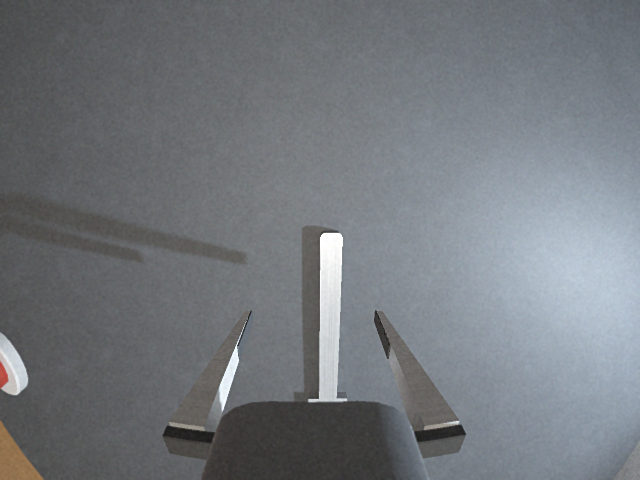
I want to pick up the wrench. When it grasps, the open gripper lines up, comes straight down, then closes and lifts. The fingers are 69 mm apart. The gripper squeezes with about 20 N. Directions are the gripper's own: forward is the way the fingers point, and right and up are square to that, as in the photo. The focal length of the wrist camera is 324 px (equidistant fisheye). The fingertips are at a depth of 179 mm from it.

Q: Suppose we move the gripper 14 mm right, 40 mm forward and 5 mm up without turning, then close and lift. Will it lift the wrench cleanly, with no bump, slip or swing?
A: No.
